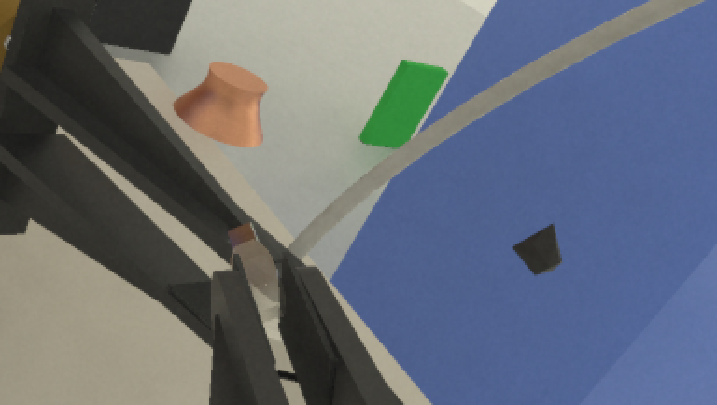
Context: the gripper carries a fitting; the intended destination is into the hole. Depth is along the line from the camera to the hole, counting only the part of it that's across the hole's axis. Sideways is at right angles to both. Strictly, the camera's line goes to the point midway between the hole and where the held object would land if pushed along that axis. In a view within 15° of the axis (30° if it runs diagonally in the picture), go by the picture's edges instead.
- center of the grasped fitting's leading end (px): (239, 228)
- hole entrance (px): (288, 376)
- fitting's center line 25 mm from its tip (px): (267, 305)
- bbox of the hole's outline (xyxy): [275, 371, 300, 381]
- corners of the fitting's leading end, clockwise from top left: (226, 231), (250, 221), (252, 225), (227, 235)
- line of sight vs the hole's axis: 39°
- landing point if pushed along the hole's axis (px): (236, 221)
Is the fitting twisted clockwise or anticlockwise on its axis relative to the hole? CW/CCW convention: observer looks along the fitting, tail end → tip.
anticlockwise
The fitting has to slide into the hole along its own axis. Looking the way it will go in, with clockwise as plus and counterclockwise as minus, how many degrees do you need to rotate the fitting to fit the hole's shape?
+42°
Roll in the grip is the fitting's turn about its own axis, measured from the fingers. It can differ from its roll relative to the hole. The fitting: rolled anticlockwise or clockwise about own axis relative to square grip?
anticlockwise
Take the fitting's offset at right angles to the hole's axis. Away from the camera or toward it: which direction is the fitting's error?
Toward the camera.
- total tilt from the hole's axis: 0°
